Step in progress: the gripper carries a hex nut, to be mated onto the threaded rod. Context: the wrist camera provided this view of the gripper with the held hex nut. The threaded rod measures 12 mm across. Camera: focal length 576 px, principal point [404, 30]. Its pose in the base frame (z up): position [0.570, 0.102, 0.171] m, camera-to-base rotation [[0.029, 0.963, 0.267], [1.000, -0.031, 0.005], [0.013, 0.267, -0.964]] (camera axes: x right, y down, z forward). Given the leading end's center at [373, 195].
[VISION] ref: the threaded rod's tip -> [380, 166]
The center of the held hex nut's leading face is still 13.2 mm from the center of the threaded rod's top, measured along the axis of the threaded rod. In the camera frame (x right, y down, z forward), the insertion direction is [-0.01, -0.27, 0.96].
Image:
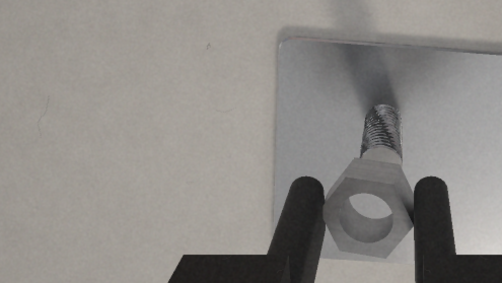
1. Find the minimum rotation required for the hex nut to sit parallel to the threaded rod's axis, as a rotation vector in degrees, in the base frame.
[-8, 2, 0]
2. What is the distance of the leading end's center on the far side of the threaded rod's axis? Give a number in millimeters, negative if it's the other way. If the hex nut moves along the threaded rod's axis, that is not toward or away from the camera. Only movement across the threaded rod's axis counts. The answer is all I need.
0.9
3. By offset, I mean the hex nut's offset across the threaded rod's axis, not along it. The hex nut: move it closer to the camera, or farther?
Closer
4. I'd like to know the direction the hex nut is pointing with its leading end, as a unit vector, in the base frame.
[0.04, 0.14, -0.99]
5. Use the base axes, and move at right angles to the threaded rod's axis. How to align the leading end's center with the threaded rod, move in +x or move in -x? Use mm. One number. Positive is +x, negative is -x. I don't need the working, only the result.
-0.8
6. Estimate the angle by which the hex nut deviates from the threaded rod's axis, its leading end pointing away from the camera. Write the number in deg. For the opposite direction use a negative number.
1
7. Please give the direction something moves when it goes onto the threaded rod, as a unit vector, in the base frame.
[0.00, 0.00, -1.00]
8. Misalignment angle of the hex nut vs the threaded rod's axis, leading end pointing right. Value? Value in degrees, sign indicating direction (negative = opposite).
8
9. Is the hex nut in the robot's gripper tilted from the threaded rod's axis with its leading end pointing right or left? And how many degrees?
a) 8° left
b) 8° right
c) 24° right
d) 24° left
b
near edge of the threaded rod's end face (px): [382, 146]
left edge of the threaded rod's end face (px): [359, 164]
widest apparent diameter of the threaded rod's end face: 43 px
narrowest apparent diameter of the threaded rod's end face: 38 px
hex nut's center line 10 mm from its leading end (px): [366, 217]
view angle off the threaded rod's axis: 29°
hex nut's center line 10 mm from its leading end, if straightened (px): [372, 219]
